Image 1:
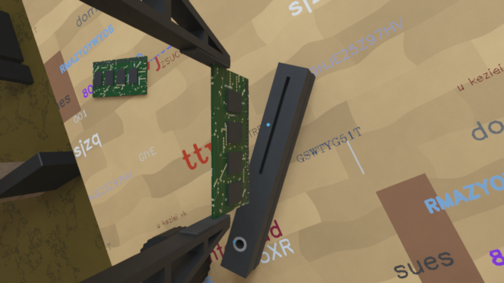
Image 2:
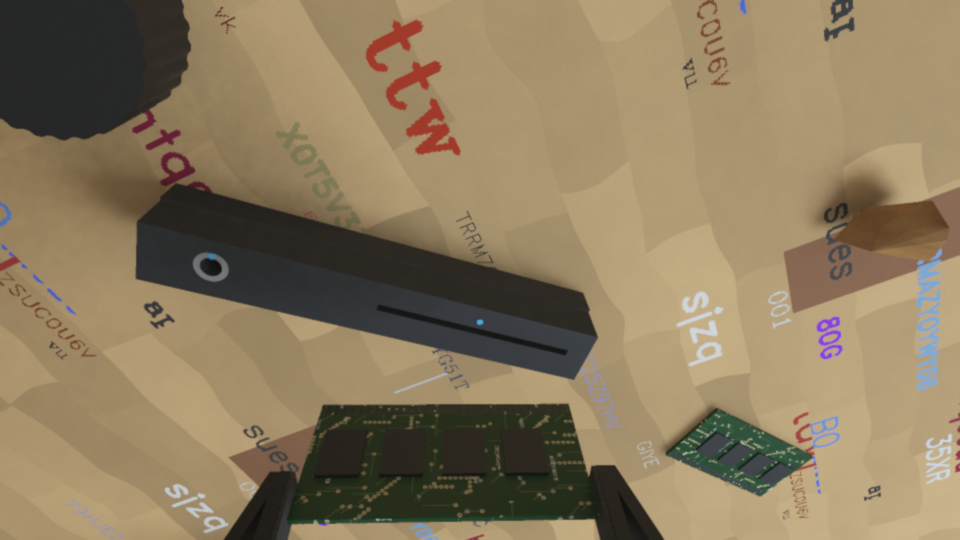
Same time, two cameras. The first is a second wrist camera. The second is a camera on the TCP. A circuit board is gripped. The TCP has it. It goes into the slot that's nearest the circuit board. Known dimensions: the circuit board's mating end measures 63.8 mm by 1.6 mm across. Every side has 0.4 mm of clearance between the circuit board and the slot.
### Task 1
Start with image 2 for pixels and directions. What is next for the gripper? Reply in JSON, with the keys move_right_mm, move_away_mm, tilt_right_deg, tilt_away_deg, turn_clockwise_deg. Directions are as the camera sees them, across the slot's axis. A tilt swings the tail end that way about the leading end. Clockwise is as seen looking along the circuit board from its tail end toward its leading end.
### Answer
{"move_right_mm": 9.1, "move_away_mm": 4.0, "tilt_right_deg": 0, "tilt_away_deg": 3, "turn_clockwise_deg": 17}
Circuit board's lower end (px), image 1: (247, 140)
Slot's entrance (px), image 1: (274, 126)
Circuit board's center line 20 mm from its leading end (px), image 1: (228, 141)
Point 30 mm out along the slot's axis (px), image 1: (258, 123)
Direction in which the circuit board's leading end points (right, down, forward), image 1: [0.41, -0.01, 0.91]
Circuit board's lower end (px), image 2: (447, 405)
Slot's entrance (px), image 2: (475, 331)
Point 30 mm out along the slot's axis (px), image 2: (480, 398)
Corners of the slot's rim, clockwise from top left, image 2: (379, 304), (567, 350), (564, 355), (377, 310)
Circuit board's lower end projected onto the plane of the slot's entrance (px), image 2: (447, 322)
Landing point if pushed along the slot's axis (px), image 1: (268, 141)

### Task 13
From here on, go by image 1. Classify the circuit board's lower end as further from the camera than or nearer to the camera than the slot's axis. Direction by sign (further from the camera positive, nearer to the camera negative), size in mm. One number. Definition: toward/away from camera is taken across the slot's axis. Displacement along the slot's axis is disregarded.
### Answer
+2.7

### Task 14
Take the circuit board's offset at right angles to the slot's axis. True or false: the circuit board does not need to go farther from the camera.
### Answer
True

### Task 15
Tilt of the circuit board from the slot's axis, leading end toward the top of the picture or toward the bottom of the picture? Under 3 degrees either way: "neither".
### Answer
neither
